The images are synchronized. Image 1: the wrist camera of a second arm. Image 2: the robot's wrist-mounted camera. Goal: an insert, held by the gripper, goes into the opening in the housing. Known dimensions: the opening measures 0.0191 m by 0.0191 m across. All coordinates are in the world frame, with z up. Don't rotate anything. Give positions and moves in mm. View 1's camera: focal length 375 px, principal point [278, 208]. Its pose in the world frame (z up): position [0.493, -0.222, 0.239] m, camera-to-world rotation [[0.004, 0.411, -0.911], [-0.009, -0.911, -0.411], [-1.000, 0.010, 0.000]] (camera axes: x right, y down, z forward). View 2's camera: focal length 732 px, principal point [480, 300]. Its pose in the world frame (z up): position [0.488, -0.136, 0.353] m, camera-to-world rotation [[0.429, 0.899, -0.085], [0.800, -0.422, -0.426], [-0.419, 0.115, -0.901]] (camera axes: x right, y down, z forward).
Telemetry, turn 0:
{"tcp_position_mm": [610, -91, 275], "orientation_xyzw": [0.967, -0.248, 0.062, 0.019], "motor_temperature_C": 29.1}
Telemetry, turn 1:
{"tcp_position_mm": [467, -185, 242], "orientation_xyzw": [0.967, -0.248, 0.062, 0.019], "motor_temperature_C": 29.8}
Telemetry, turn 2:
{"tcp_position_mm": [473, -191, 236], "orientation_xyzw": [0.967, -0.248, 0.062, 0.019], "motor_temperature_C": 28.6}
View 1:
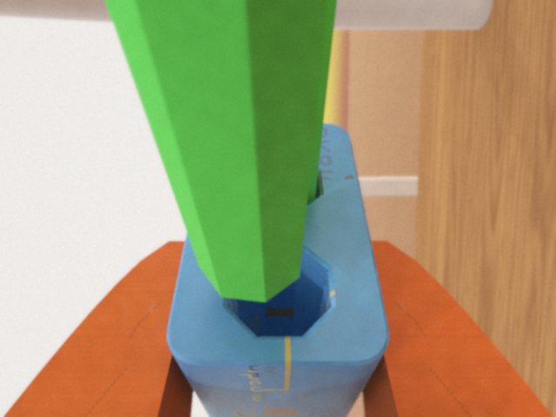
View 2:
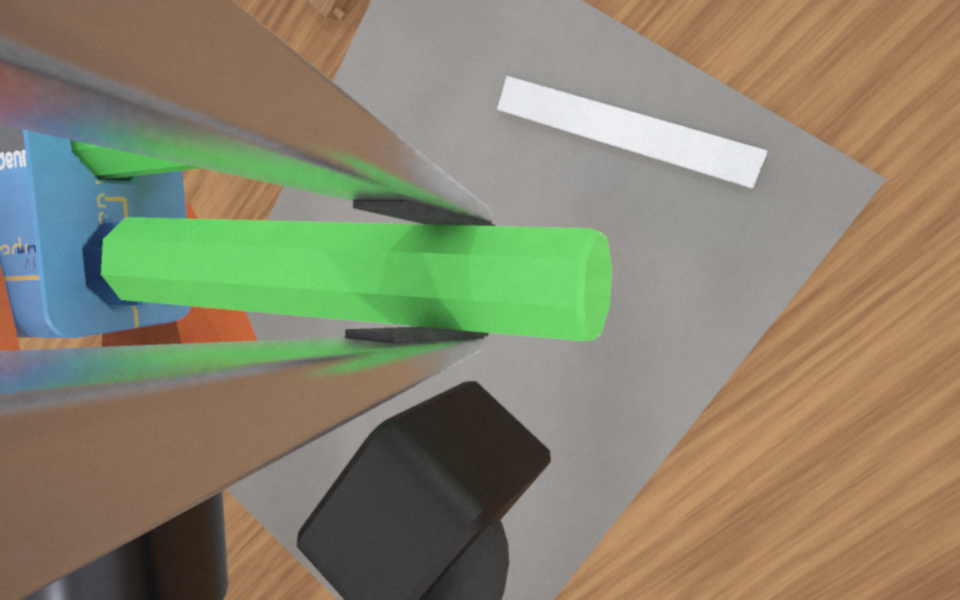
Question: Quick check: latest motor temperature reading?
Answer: 28.6 C

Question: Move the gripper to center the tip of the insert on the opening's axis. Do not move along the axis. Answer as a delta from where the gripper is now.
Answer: [1, 0, -5]
